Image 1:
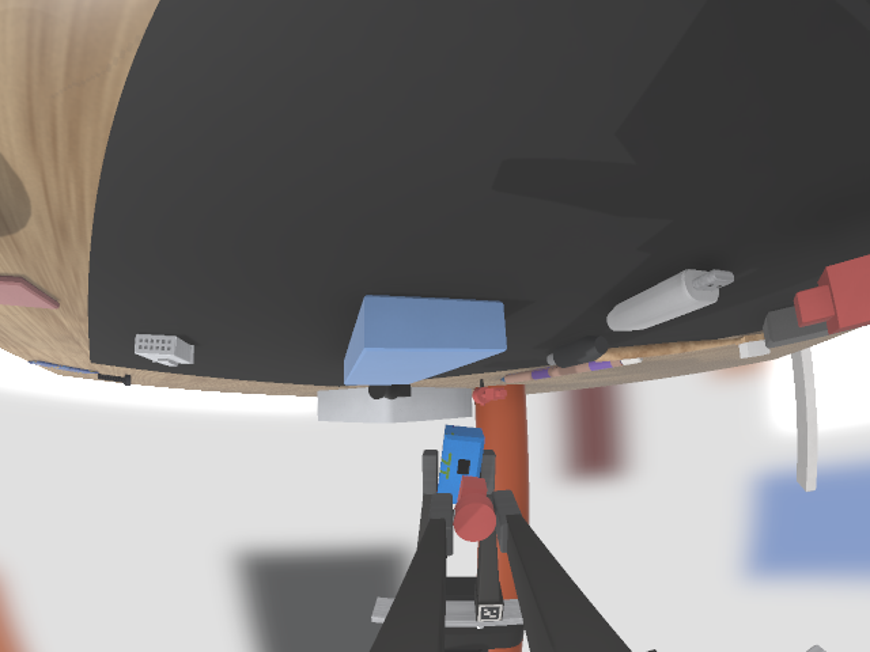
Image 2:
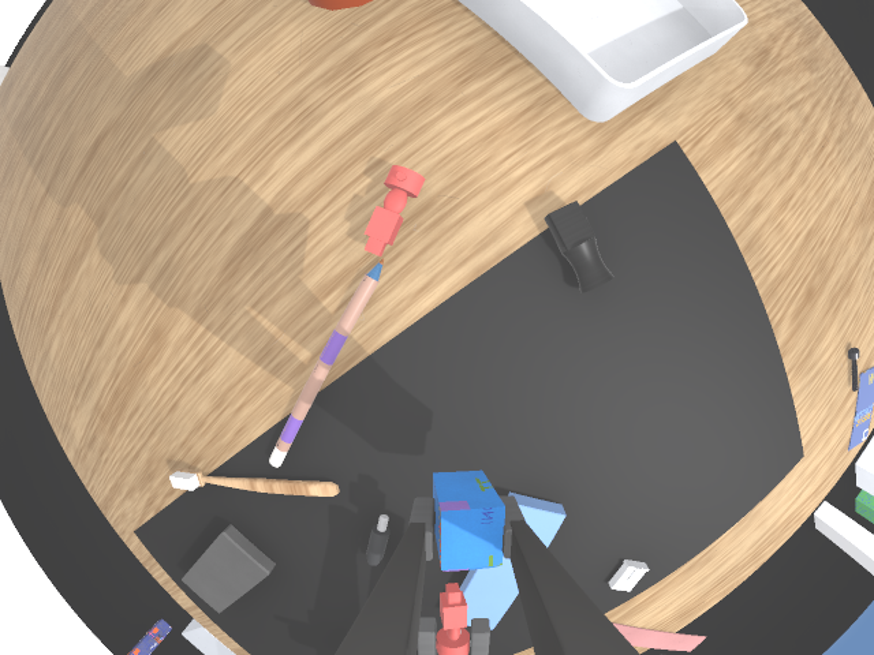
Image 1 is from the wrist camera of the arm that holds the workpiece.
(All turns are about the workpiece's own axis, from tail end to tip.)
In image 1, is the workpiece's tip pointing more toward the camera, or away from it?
Away
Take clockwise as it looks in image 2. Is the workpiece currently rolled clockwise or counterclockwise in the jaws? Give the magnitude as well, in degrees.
Counterclockwise, 12°
